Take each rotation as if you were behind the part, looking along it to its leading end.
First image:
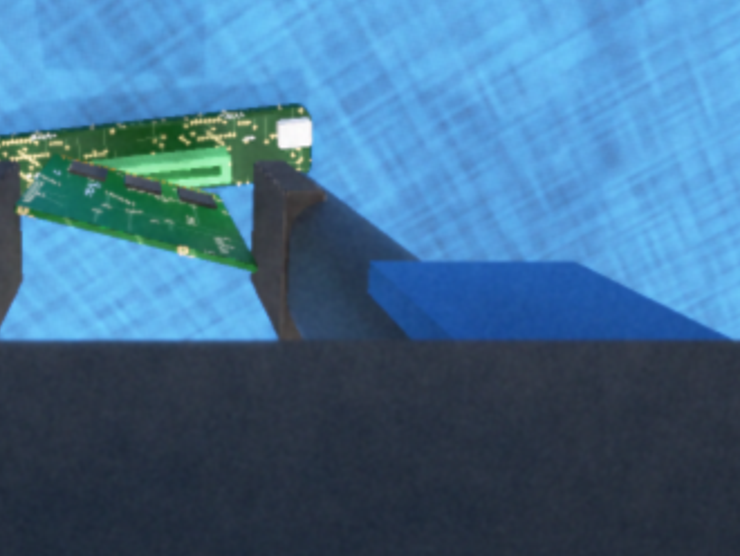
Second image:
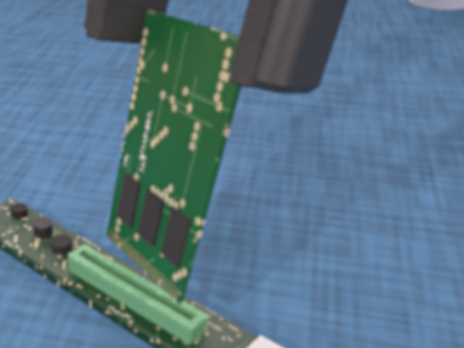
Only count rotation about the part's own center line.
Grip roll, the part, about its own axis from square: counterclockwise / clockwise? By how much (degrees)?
Clockwise, 14.3 degrees
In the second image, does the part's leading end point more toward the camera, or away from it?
Away
